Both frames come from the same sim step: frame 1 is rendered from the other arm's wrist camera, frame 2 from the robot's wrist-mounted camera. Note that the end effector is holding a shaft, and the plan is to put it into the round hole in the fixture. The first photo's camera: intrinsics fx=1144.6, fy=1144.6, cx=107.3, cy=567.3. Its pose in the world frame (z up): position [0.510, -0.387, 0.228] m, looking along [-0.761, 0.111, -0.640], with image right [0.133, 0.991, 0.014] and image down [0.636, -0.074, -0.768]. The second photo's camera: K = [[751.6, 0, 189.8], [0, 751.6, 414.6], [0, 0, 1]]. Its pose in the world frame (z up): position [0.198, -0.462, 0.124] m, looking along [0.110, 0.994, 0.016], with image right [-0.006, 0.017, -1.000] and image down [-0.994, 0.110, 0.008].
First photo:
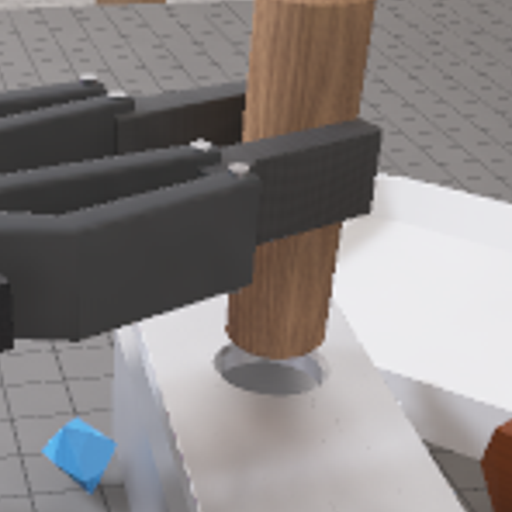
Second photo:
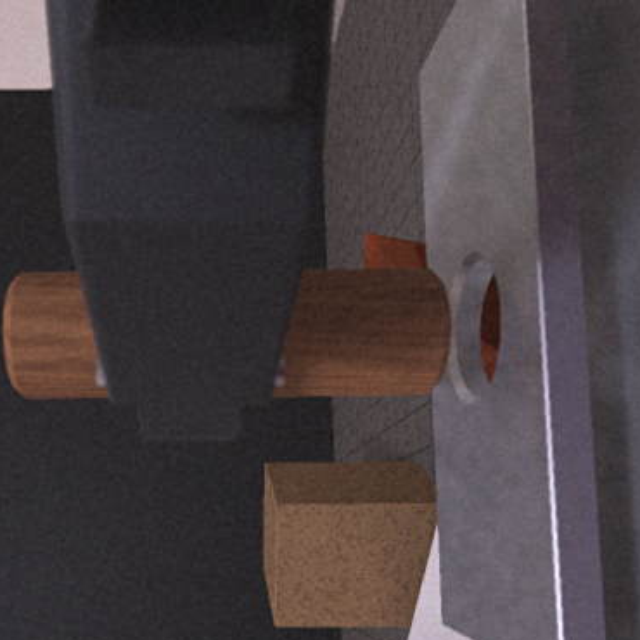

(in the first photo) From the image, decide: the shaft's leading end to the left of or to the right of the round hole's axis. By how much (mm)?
0.1 mm left

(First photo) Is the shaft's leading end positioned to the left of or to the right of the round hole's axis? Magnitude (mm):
0.1 mm left

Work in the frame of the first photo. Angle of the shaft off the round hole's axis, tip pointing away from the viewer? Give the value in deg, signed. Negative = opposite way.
0

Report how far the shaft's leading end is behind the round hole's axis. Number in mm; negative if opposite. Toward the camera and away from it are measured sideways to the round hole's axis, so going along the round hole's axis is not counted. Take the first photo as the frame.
+0.5

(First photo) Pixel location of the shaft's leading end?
(274, 338)

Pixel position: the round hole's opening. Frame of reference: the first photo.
(271, 365)

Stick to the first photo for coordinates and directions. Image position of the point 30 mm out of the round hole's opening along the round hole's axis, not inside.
(283, 265)

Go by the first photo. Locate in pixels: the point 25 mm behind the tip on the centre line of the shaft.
(284, 253)

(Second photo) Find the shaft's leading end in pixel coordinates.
(433, 332)

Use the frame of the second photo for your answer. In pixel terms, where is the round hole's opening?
(470, 329)

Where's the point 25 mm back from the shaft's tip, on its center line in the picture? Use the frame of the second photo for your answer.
(318, 333)

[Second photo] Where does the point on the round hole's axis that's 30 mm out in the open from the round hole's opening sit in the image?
(332, 330)

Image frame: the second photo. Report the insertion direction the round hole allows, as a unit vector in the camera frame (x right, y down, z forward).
[1.00, -0.01, -0.02]

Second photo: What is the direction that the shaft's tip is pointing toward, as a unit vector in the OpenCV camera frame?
[1.00, -0.01, -0.02]

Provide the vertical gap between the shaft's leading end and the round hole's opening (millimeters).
8.1

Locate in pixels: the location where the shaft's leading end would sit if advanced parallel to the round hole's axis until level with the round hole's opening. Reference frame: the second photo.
(471, 331)

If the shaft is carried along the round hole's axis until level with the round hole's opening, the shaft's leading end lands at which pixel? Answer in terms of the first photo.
(271, 364)
